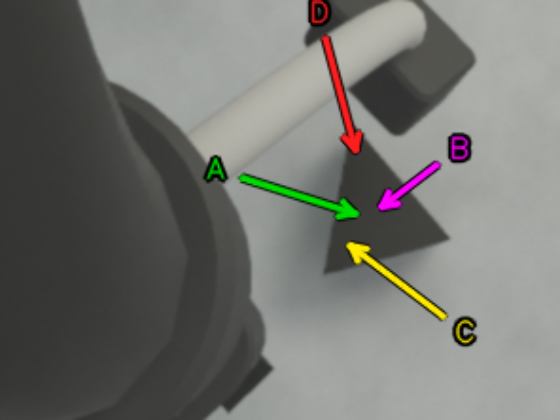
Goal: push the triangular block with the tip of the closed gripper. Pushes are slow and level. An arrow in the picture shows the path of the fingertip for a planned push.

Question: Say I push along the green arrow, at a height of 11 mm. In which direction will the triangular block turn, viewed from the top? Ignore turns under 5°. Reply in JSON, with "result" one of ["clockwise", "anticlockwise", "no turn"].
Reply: {"result": "no turn"}
